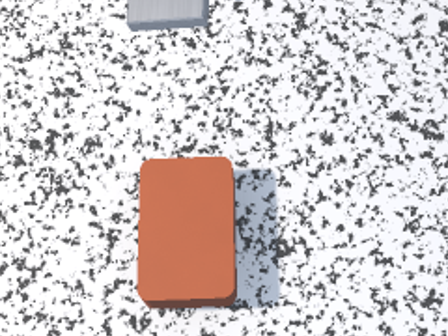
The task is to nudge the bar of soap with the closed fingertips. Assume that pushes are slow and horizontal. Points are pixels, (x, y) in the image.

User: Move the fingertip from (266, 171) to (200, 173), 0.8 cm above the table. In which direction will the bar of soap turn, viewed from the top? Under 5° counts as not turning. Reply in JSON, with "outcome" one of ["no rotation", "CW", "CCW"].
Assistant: {"outcome": "CCW"}
